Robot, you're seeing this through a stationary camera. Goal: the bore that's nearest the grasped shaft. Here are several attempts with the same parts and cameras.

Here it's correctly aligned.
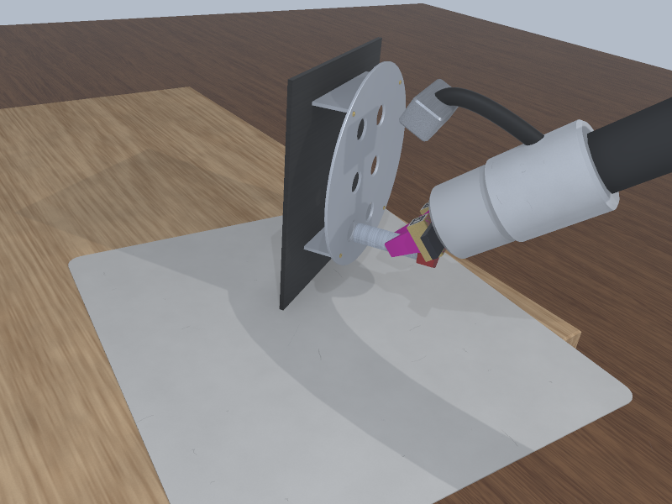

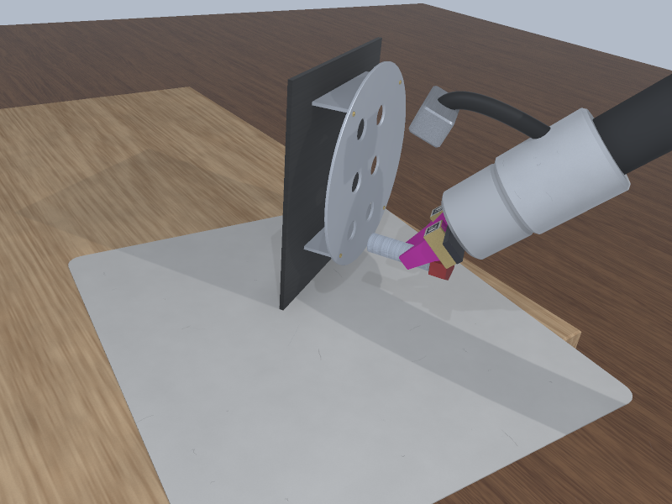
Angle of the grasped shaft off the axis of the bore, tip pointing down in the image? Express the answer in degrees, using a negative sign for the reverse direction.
-2
